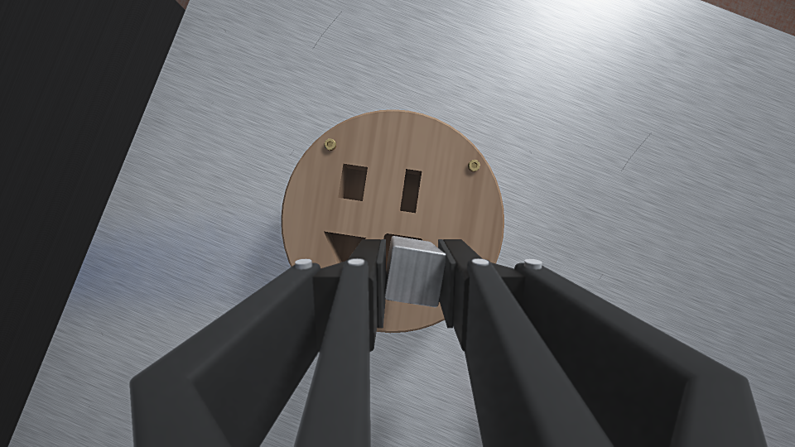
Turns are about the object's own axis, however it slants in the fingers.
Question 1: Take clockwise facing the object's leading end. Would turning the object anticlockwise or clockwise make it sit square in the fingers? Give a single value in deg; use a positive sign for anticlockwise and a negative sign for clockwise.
-9

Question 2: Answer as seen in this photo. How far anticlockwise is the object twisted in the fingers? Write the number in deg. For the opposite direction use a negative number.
-9

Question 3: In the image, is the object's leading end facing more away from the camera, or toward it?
away

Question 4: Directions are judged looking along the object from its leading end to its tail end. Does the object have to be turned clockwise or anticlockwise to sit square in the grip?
clockwise

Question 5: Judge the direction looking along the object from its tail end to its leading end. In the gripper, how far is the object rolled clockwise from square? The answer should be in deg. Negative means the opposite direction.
9
